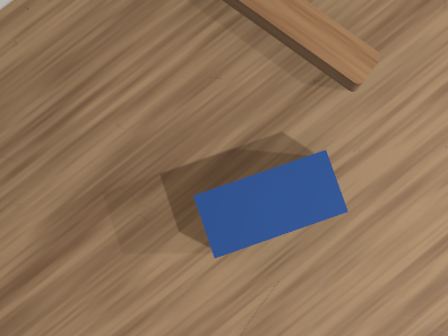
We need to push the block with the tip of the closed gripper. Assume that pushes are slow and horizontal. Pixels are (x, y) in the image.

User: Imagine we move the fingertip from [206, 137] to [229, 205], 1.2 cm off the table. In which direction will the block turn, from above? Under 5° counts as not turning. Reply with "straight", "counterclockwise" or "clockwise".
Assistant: counterclockwise
